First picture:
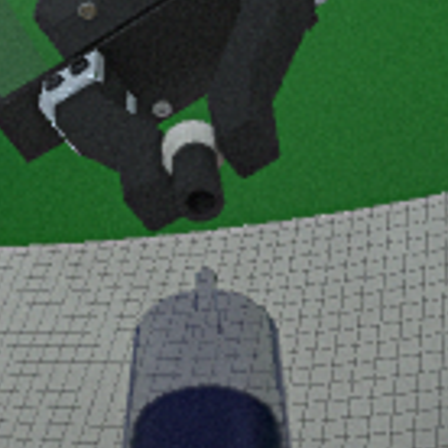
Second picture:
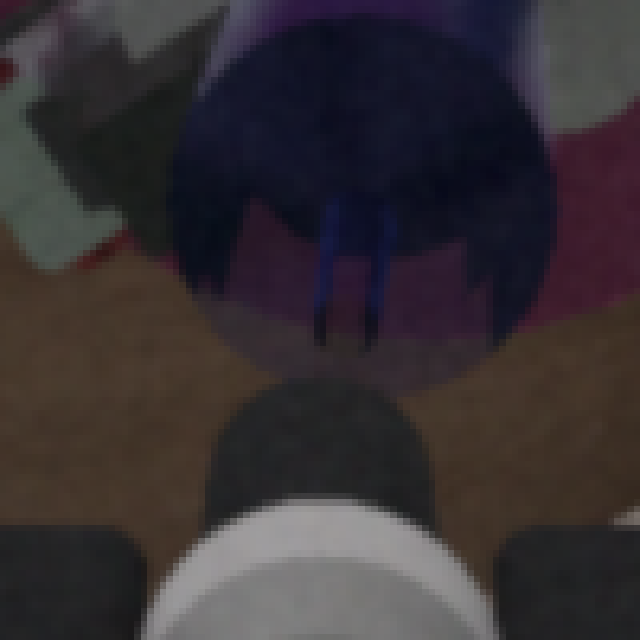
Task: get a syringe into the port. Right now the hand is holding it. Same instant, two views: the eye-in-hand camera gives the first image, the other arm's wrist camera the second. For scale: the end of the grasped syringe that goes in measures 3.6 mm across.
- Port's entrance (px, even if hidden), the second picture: (319, 489)
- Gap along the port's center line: 0.0221 m
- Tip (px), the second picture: (344, 327)
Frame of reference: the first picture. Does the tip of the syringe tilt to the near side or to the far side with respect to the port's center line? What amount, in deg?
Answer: Far side, 1°
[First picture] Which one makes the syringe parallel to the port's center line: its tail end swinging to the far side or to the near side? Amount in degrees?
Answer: Far side, 1°
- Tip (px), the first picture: (206, 275)
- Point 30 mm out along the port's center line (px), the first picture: (215, 299)
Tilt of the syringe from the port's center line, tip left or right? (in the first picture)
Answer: Right
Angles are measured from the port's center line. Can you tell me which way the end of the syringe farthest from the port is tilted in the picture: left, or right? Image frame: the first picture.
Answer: Left
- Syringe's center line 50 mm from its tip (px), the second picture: (384, 55)
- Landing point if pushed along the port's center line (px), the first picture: (196, 206)
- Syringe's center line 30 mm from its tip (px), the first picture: (206, 398)
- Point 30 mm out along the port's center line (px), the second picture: (319, 271)
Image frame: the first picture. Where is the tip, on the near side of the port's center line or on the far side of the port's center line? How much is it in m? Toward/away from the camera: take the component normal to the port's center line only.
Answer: Far side, 0.0008 m
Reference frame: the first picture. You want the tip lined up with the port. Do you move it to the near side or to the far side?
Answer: Near side
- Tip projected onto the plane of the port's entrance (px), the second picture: (349, 498)
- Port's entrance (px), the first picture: (200, 202)
